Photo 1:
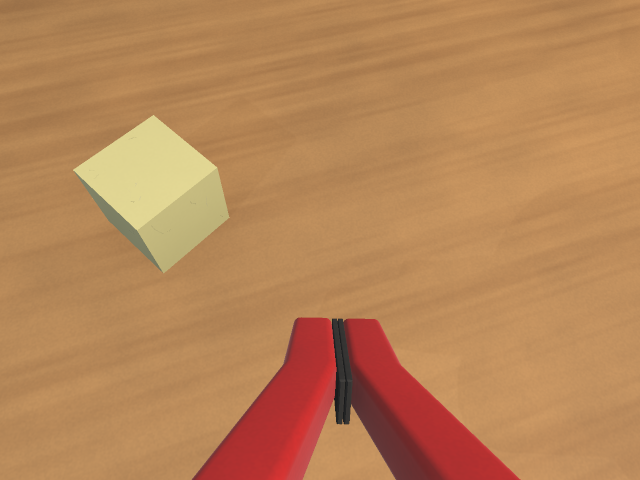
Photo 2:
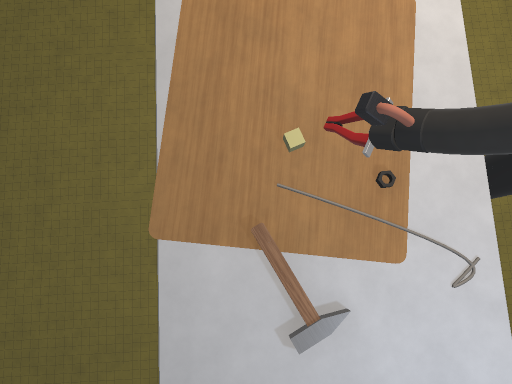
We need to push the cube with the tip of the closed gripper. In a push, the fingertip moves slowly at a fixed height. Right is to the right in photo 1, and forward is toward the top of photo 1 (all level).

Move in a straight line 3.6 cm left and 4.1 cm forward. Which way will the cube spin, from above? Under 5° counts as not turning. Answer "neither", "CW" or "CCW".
CCW

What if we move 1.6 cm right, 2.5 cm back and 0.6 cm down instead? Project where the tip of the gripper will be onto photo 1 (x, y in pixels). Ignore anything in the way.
[399, 441]
